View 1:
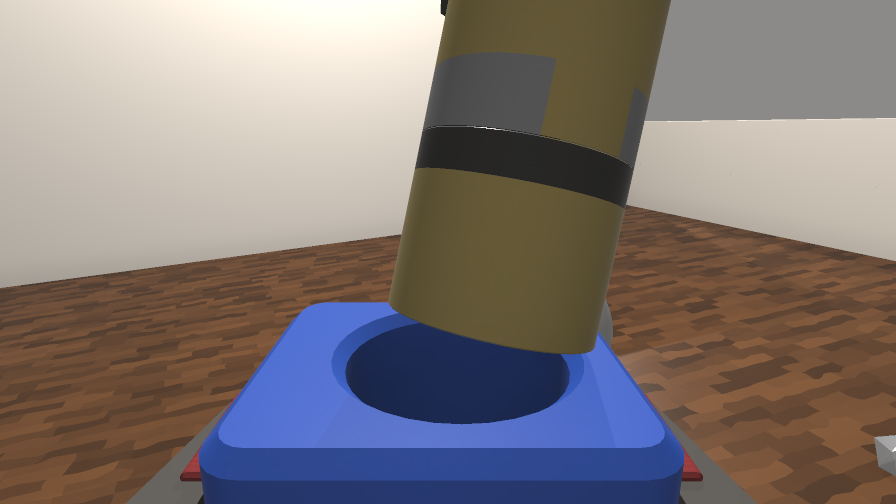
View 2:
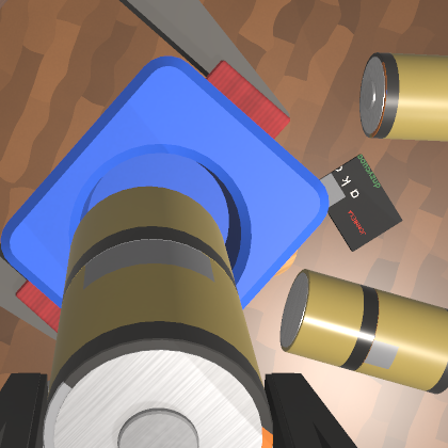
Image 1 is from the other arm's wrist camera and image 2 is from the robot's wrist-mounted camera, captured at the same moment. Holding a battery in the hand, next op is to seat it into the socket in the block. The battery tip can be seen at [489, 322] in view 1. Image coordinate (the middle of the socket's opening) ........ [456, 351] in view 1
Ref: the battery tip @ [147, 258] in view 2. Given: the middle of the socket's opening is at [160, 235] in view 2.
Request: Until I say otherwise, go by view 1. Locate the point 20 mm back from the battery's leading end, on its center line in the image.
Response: [514, 200]

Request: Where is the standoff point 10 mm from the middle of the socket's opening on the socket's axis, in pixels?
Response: [457, 293]

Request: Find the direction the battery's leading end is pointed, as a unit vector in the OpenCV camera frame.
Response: [-0.20, 0.98, 0.04]

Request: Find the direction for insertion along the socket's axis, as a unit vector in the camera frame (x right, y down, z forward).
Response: [0.00, 0.97, 0.25]

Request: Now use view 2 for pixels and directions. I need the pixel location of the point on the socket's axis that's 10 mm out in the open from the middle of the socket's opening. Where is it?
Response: [160, 241]

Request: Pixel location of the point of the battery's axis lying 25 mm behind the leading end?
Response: [150, 316]

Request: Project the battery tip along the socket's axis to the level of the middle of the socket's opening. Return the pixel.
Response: [147, 255]

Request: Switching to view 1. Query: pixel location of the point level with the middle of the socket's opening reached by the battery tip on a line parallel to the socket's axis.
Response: [488, 349]

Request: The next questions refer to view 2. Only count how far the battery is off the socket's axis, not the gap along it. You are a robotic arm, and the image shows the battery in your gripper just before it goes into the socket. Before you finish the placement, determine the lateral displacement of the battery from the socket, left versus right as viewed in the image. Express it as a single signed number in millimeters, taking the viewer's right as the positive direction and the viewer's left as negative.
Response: -3 mm

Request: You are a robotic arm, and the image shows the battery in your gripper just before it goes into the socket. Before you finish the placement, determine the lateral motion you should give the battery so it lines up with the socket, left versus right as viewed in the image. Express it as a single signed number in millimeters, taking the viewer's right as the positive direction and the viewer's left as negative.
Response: +3 mm

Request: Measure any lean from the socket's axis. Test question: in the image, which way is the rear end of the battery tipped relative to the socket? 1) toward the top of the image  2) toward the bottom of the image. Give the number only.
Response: 2

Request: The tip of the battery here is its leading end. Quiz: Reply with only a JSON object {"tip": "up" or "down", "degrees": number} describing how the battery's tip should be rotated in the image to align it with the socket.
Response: {"tip": "down", "degrees": 17}

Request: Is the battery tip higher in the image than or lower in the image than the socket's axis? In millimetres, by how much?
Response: 4 mm lower

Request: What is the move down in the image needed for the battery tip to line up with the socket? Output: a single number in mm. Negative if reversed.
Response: -4

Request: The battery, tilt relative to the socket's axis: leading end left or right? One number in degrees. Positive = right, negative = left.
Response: -1
